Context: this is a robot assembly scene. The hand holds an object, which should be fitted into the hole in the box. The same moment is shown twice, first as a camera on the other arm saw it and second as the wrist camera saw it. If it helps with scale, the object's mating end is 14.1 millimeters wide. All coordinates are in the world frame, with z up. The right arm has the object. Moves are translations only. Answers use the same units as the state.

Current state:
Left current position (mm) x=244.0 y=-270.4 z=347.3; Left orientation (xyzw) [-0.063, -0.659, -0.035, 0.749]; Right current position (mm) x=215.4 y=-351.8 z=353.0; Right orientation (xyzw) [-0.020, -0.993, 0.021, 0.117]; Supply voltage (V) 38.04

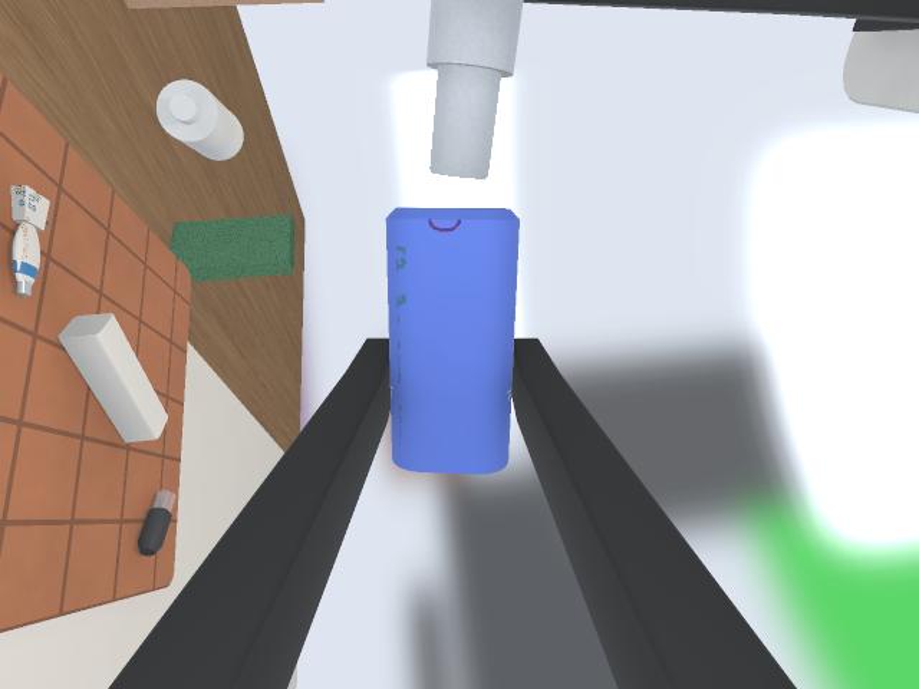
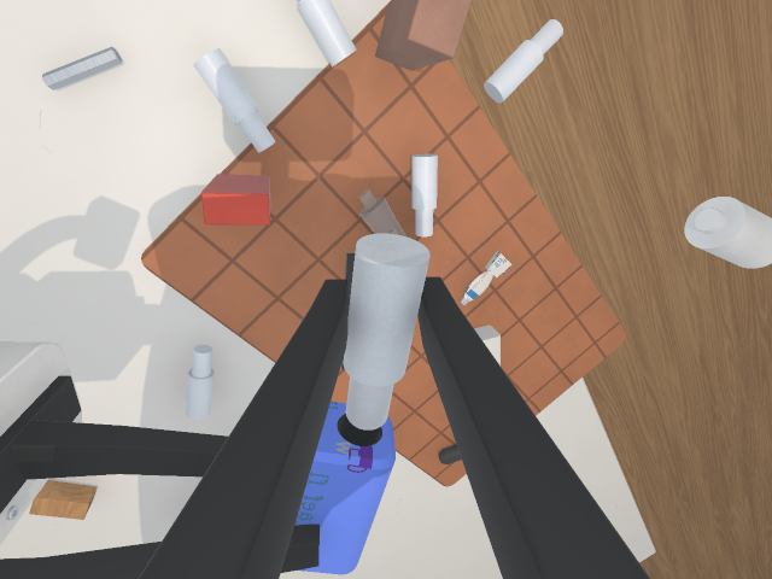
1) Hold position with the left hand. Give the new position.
x=244.0 y=-270.4 z=347.3
